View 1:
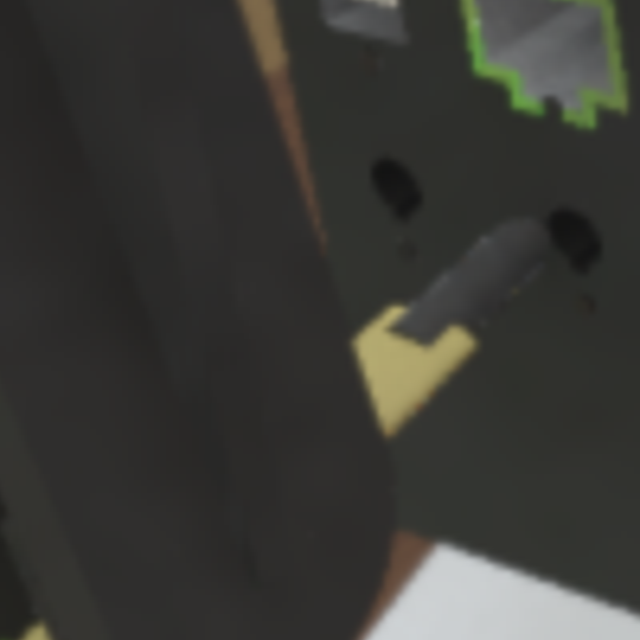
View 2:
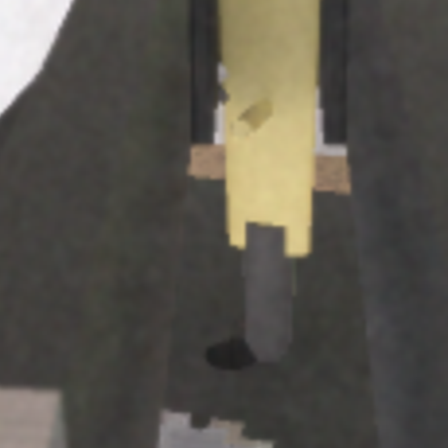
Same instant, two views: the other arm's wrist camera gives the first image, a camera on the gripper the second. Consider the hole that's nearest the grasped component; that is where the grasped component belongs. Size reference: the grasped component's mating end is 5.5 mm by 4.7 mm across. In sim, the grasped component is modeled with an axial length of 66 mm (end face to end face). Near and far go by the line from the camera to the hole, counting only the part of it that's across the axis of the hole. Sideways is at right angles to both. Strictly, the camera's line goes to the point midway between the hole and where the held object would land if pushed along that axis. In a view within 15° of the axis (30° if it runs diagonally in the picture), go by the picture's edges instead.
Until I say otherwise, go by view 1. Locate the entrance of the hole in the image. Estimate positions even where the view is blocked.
[574, 237]
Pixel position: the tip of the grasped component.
[535, 233]
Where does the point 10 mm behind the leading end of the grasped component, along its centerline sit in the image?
[452, 310]
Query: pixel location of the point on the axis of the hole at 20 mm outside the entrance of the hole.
[393, 376]
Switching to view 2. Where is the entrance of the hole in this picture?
[231, 355]
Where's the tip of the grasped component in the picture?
[268, 355]
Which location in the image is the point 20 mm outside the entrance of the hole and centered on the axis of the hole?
[229, 181]
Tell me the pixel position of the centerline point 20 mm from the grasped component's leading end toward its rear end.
[269, 172]
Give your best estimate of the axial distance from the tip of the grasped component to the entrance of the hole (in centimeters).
0.03
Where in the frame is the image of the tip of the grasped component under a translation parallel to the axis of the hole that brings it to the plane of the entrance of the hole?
[268, 358]
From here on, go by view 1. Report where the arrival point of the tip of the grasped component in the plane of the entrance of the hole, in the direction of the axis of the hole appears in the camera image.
[537, 231]
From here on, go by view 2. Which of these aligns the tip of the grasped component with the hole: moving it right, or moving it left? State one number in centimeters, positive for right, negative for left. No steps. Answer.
-0.38
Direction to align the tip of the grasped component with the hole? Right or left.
left
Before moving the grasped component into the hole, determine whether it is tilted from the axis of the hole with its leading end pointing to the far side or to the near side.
near side
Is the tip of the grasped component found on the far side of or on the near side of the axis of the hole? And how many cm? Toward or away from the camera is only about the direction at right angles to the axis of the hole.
0.05 cm to the near side
